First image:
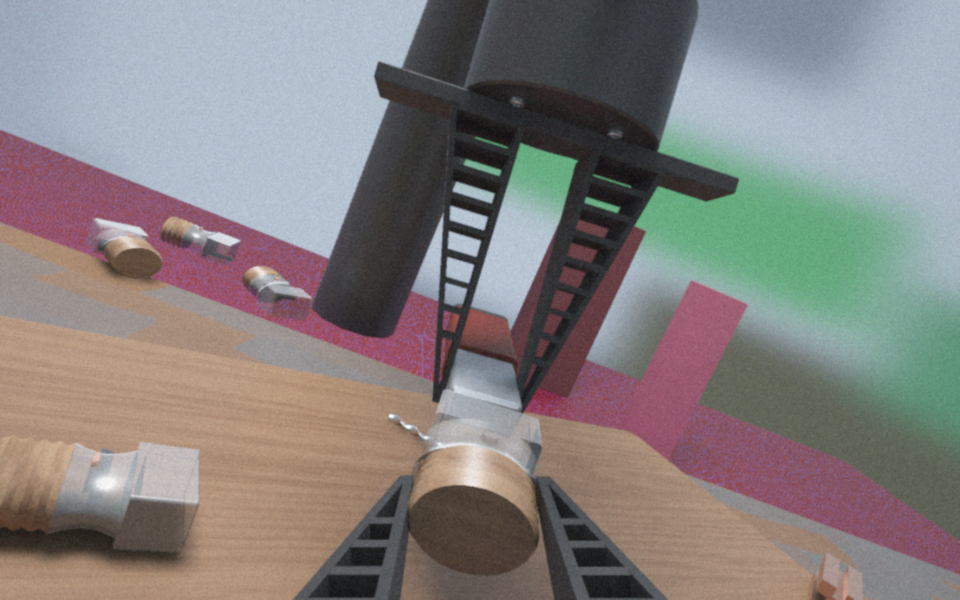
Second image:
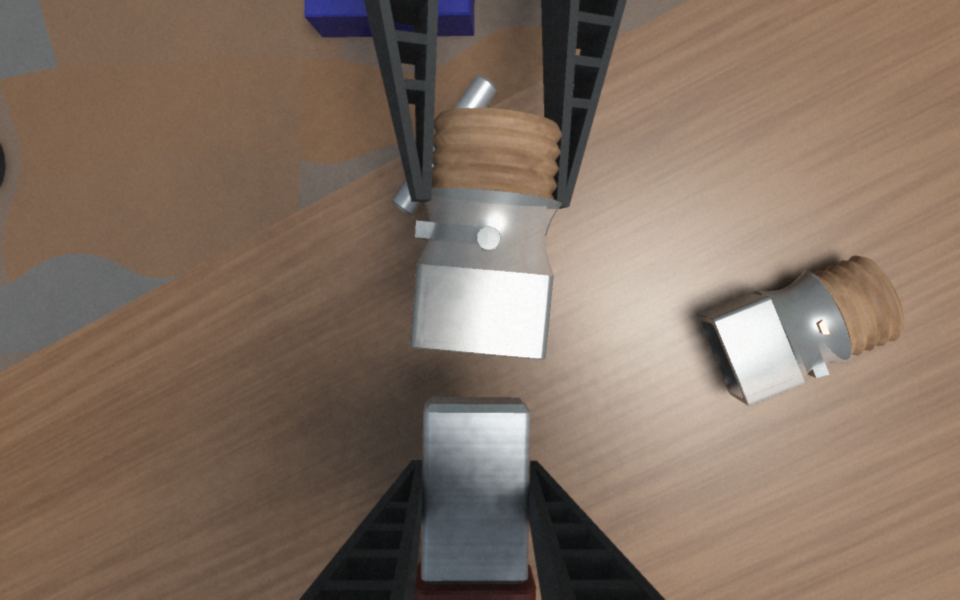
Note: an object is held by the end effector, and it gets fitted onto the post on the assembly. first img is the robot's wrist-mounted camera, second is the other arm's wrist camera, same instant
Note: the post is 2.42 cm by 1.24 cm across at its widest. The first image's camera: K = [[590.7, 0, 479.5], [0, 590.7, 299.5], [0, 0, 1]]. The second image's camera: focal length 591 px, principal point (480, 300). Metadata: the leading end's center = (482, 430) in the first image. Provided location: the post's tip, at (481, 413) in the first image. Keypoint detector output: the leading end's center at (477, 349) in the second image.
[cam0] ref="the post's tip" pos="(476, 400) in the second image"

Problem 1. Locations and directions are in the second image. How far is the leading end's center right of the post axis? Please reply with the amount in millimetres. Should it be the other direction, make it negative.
0.0
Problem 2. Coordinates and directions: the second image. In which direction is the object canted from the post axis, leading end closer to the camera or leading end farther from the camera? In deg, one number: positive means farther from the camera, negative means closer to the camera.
1.1
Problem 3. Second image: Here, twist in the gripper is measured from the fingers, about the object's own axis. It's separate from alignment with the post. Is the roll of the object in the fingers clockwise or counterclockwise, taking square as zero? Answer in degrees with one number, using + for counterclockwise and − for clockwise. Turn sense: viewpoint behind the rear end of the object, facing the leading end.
-16.6
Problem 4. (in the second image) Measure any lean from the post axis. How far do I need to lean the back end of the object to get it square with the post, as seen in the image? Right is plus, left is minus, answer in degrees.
-4.5°
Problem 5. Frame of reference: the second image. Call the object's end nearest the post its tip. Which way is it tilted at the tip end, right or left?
left
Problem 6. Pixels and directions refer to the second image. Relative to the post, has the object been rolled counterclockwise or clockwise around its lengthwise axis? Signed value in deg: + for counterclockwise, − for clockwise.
-0.8
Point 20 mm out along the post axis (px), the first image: (483, 443)
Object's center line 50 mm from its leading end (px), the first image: (472, 524)
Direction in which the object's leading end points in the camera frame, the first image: [0.05, -0.19, 0.98]
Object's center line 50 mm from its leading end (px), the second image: (497, 132)
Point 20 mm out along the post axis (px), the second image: (477, 314)
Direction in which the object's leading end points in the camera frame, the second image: [-0.09, 1.00, 0.03]
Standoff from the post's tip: 12.0 mm
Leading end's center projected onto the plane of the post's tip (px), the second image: (476, 400)
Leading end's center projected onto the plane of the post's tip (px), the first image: (481, 413)
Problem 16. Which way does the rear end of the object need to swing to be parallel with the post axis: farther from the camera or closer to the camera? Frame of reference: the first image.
Farther
